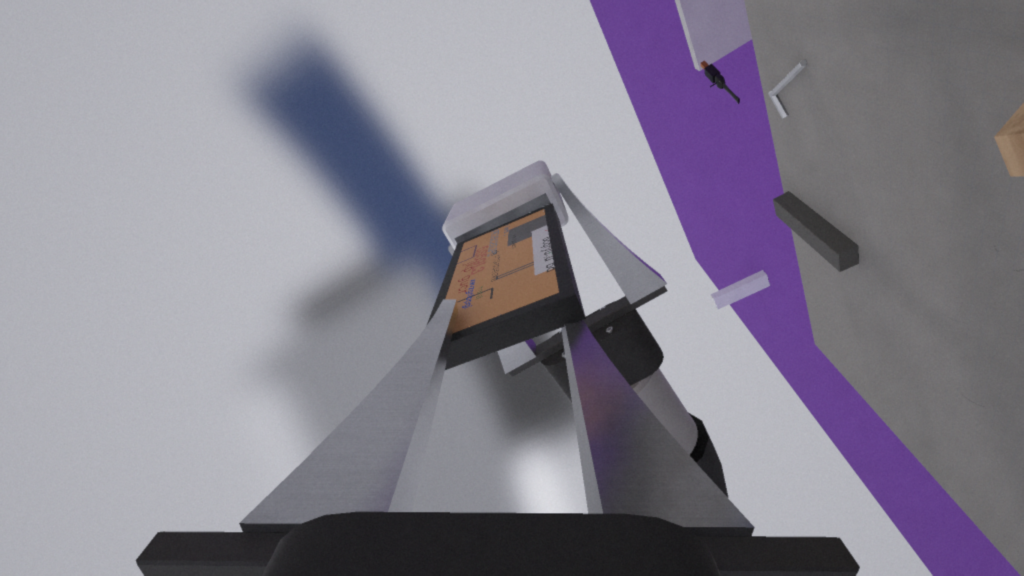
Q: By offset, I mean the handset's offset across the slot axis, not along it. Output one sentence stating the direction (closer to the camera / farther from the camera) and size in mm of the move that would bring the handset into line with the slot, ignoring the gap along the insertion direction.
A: Move it 1 mm closer to the camera.
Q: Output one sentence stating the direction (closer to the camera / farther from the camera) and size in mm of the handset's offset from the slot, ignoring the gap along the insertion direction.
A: The handset is 1 mm farther from the camera.
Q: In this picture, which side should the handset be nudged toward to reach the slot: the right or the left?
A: It should be nudged toward the left.
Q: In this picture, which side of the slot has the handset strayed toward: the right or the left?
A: It has strayed toward the right.
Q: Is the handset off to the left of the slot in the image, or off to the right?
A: It's off to the right.
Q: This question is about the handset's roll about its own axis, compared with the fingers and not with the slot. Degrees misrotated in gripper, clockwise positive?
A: -24°
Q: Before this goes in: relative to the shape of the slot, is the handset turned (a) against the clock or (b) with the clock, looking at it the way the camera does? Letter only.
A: b
